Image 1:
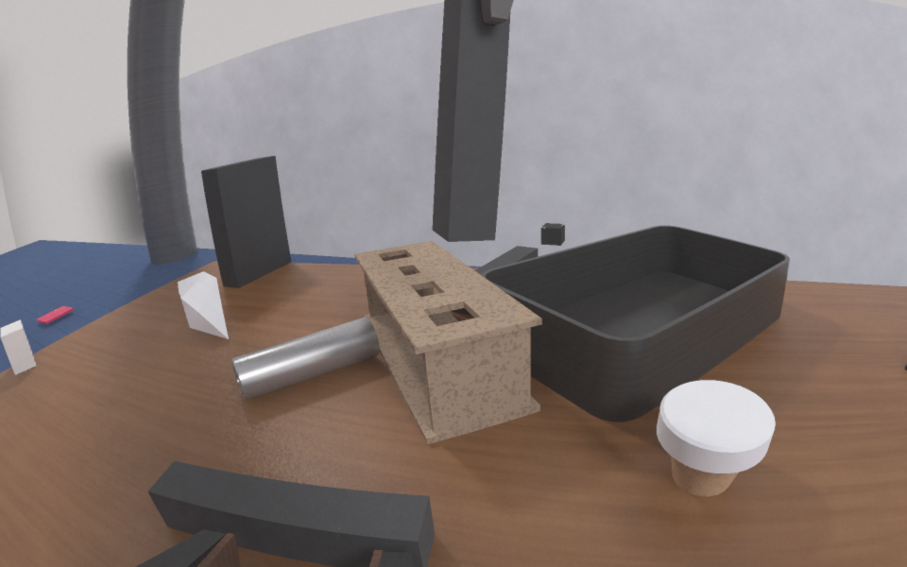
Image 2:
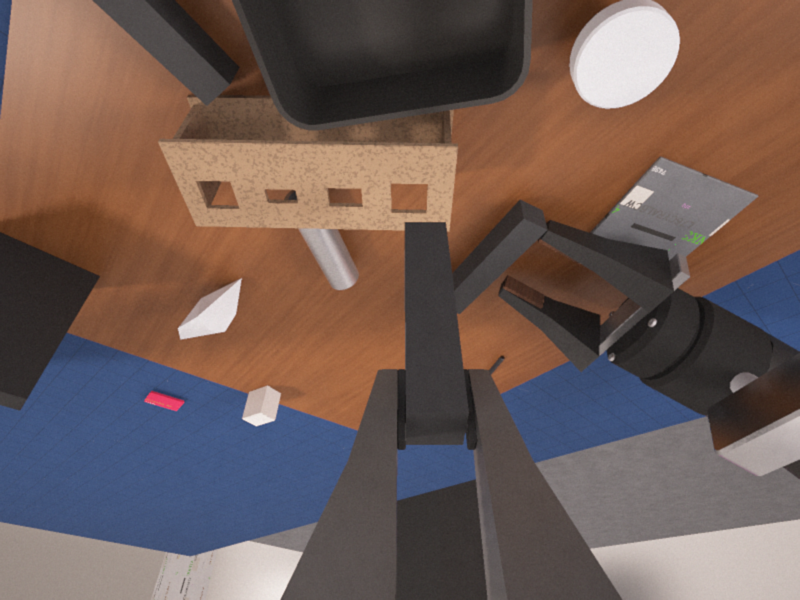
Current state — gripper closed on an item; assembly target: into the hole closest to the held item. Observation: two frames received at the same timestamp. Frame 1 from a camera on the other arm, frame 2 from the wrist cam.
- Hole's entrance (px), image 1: (450, 313)
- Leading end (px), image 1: (462, 235)
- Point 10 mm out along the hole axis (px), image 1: (448, 288)
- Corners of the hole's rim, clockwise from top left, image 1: (422, 309), (463, 301), (480, 316), (436, 326)
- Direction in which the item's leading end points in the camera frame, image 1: [-0.05, 0.94, 0.33]
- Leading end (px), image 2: (424, 238)
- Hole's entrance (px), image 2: (409, 198)
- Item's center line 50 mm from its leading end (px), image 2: (429, 328)
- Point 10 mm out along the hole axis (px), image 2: (408, 213)
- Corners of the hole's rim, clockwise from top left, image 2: (390, 183), (428, 184), (426, 213), (391, 212)
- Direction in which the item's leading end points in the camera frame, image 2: [0.00, -0.69, 0.72]
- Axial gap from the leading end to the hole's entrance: 31 mm
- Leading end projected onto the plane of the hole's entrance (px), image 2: (424, 191)
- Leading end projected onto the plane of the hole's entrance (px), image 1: (468, 317)

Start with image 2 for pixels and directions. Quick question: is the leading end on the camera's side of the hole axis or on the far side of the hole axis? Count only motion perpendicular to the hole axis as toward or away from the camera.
Camera's side

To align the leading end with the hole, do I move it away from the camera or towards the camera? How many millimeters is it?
Away, 4 mm

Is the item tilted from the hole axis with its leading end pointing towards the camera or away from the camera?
Away

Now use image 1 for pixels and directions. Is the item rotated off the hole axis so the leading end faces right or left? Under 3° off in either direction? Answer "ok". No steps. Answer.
Left

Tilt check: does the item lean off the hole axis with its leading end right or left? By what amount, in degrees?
Left, 7°
